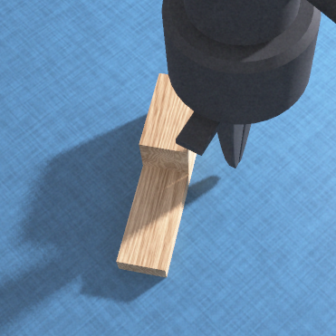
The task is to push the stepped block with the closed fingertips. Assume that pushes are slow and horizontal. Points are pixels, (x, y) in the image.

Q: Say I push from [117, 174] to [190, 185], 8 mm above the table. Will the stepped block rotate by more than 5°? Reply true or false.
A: true
